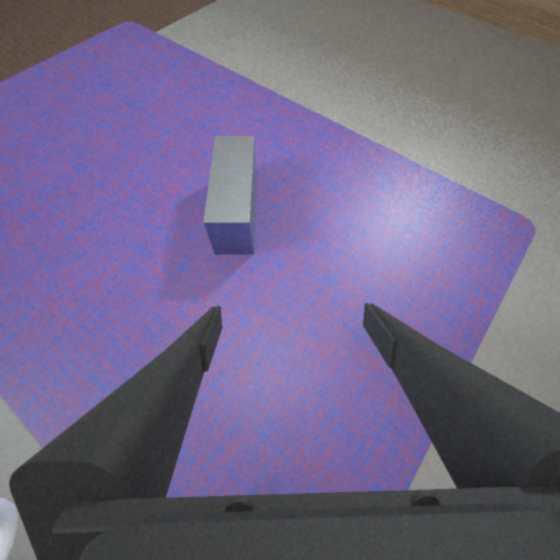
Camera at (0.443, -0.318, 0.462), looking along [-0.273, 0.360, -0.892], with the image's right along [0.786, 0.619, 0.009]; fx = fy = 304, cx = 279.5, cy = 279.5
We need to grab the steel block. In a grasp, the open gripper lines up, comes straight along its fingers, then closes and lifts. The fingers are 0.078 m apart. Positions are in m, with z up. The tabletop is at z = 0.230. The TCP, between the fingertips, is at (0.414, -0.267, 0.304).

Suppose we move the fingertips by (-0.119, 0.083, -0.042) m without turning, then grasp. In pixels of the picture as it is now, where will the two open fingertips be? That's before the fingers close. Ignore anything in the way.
(195, 182) and (284, 181)

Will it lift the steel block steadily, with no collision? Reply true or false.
true
